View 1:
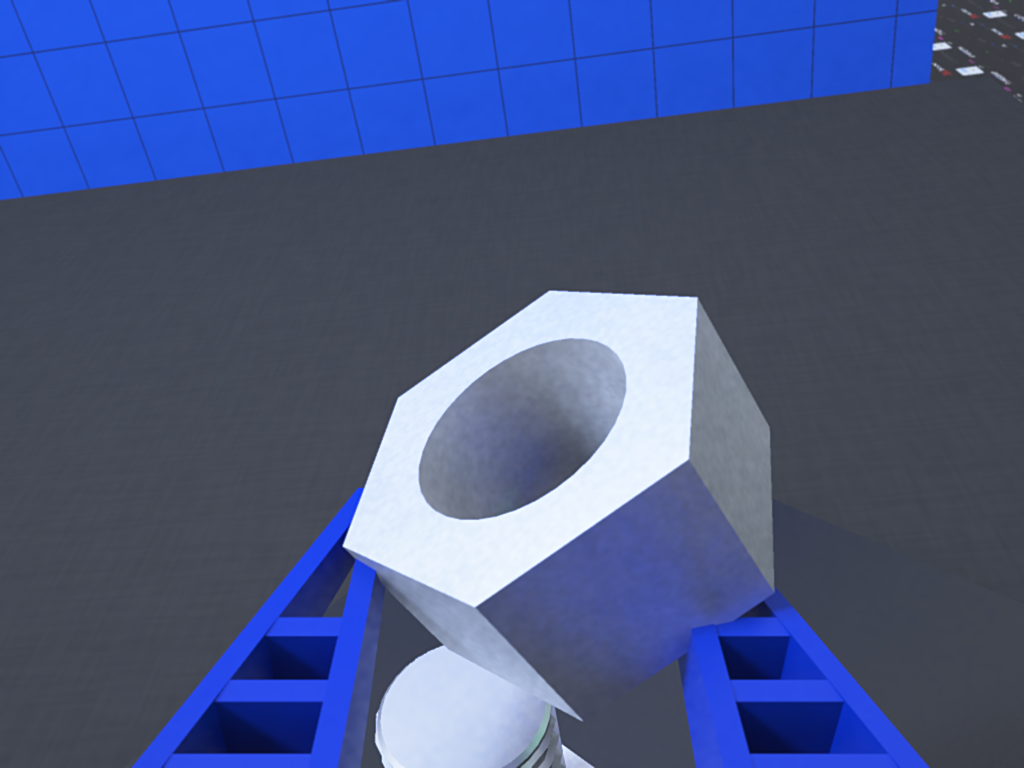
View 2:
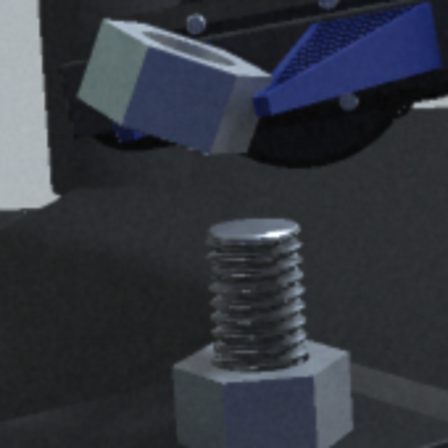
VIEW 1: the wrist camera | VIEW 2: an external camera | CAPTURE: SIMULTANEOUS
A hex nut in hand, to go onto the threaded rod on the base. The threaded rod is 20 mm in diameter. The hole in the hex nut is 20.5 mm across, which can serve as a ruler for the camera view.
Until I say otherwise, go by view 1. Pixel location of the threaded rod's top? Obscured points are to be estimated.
[462, 706]
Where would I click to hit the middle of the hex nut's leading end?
[608, 541]
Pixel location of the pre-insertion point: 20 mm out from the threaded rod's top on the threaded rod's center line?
[428, 574]
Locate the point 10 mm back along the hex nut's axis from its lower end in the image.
[557, 474]
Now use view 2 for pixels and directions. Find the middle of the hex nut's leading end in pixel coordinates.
[162, 125]
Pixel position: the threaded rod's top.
[252, 226]
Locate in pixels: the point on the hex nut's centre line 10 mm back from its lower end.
[177, 80]
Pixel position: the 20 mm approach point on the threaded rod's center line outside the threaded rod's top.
[246, 131]
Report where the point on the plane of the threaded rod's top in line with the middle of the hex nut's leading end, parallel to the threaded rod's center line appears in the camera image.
[169, 228]
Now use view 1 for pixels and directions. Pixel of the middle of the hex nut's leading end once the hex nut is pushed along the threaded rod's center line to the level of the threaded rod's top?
[625, 689]
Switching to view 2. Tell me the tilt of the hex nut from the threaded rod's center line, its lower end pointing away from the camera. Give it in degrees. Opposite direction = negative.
2
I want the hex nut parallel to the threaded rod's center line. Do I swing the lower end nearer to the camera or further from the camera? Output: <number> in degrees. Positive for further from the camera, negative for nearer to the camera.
-2
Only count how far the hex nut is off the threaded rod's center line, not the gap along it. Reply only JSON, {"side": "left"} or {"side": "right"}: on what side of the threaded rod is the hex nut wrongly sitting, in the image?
{"side": "left"}
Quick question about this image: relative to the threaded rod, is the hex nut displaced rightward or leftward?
It's displaced leftward.
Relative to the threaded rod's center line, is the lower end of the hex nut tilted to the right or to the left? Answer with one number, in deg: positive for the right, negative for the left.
-23
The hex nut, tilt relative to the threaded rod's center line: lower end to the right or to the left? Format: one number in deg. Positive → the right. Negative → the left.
-23
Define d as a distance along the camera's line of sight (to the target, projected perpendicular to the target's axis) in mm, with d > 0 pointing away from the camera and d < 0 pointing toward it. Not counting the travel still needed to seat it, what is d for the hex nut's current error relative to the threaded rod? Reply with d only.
4
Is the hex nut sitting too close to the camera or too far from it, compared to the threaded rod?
Too far
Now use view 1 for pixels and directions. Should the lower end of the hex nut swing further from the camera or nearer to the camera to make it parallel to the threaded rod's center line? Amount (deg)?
Nearer, 1°
